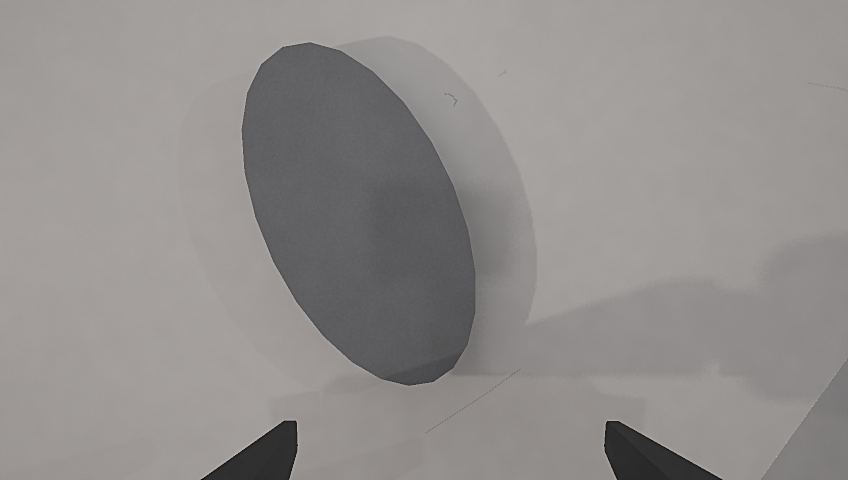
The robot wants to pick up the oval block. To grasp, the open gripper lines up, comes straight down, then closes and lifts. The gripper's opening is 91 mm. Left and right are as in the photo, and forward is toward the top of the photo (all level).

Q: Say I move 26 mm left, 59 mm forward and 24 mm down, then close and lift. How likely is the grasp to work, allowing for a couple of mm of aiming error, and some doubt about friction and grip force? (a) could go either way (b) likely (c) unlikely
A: b
